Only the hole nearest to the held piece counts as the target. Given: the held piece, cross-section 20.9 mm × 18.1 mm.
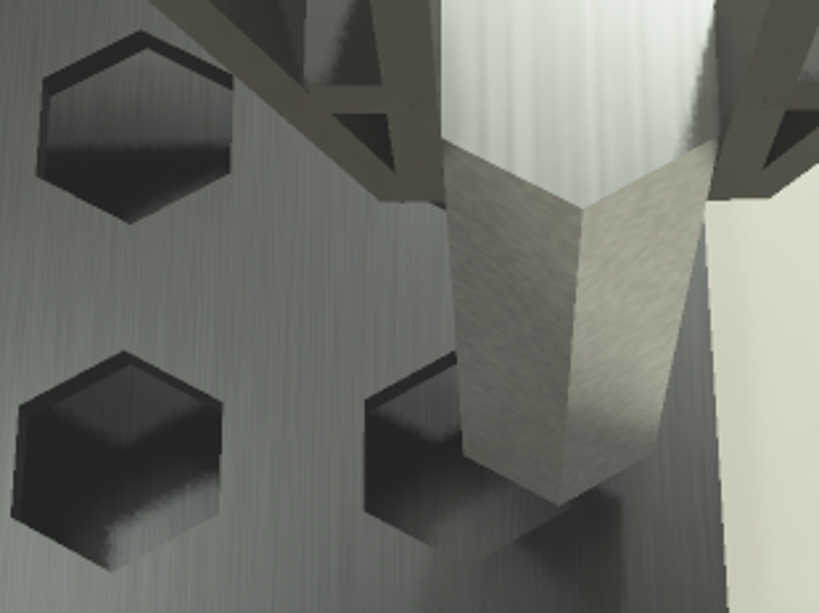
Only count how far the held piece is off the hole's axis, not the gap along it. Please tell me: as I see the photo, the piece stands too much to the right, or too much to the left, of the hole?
Too much to the right

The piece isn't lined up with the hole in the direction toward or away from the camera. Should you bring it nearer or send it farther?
Nearer
